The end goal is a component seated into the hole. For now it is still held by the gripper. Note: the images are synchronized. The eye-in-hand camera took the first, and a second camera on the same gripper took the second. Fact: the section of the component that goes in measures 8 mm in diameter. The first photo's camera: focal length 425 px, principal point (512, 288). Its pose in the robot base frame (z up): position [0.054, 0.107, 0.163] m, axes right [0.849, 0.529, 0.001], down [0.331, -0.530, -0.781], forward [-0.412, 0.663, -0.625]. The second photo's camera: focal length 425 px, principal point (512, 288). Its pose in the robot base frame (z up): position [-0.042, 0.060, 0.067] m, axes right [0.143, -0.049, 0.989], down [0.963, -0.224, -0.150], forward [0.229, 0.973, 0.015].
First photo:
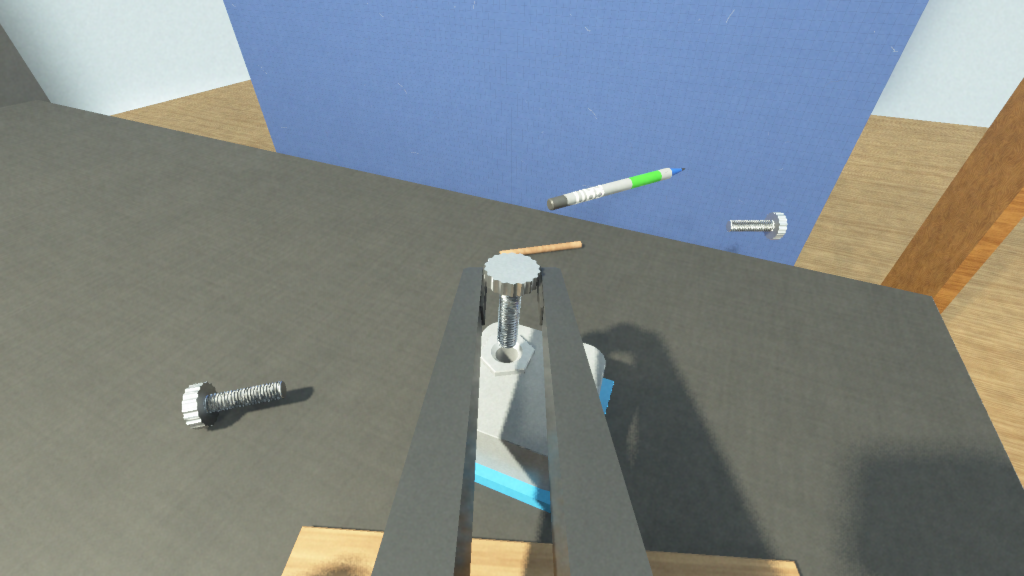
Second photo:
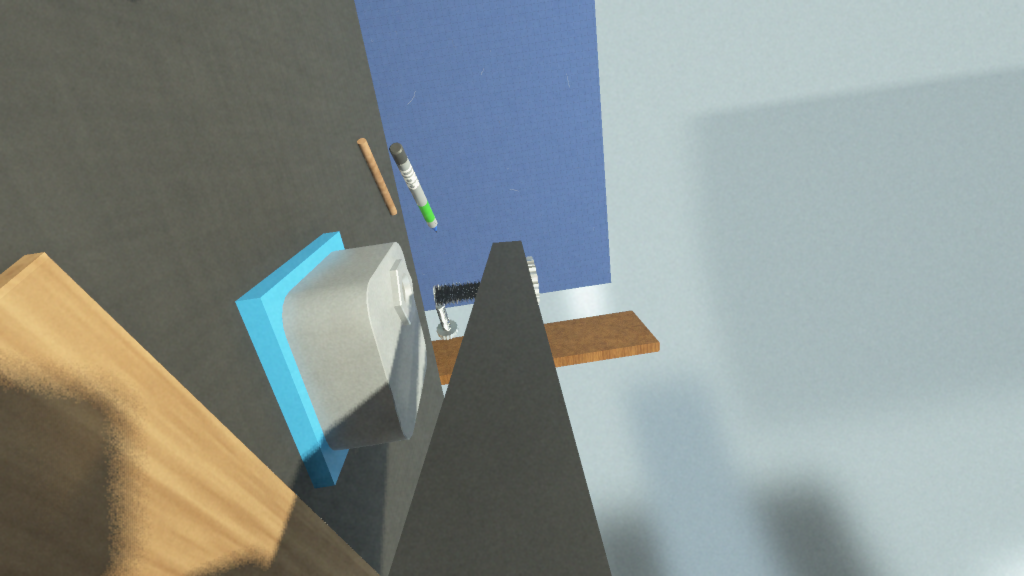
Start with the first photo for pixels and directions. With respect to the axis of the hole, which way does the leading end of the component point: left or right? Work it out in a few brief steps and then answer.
Leading end at (507, 341)
30 mm back along its center line: (511, 279)
If it were straight, that would be at (506, 281)
The difference has a component of 5.0 px right
At about 2.87 px/mm, that's 5.0 / 2.87 = 1.7 mm
Its tail end leans asin(1.7 / 30) = 3° that way, so its leading end points left
Answer: left

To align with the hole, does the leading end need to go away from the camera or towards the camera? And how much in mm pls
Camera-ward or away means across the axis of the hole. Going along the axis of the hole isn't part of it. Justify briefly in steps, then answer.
The first photo: leading end at (507, 341), hole at (506, 351)
The second photo: leading end at (434, 295), hole at (407, 291)
Let g be the gap along the axis, d the offset away from the first photo's camera, and s the offset to the right in the first photo
s ≈ 0.1 mm
In the first photo it looks 3.7 mm out along the axis: 0.68 g + 0.73 d = 3.7
In the second photo it looks 9.1 mm out along the axis: 0.97 g + 0.16 d + 0.16 s = 9.1
Solving: g = 10.1 mm, d = -4.3 mm
Answer: away, 4.3 mm

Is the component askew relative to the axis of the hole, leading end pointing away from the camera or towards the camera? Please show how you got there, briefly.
Leading end at (507, 341)
30 mm back along its center line: (511, 279)
If it were straight, that would be at (506, 281)
The difference has a component of 1.5 px away from the camera
At about 1.75 px/mm, that's 1.5 / 1.75 = 0.9 mm
Its tail end leans asin(0.9 / 30) = 2° that way, so its leading end points towards the camera
Answer: towards
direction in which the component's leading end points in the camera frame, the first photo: [-0.06, 0.80, 0.60]
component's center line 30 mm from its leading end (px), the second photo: (520, 284)
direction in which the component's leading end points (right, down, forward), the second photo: [-0.99, 0.13, -0.08]
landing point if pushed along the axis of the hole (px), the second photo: (406, 300)
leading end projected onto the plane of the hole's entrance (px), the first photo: (507, 358)
